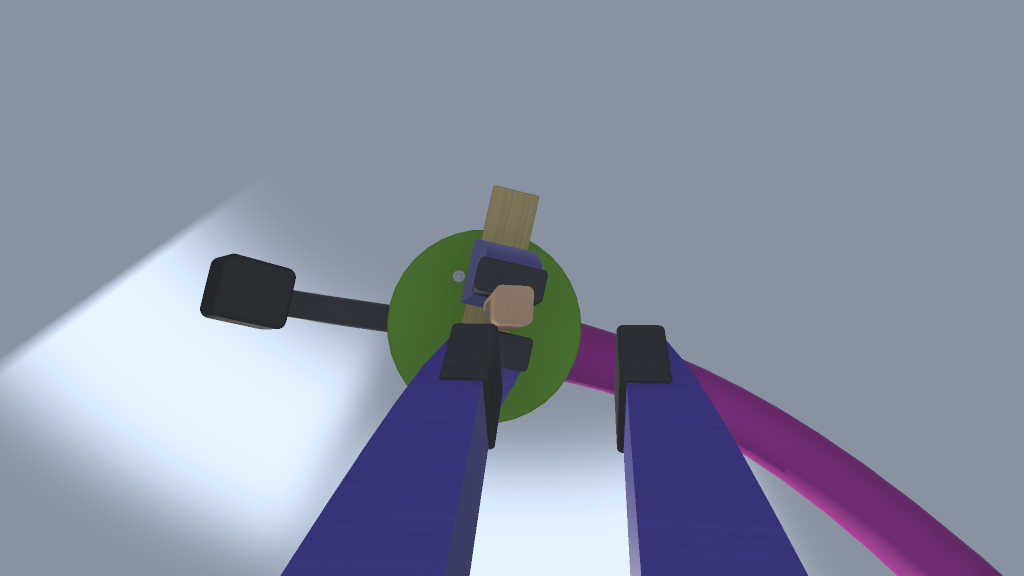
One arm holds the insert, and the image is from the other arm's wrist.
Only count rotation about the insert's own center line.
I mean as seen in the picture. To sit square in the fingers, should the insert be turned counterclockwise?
no
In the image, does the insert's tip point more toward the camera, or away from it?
toward
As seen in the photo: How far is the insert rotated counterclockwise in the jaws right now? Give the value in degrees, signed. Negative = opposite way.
10
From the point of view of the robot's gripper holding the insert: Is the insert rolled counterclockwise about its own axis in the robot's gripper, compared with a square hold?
no
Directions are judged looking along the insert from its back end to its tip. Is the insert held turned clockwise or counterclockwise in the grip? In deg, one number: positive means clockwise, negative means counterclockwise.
10
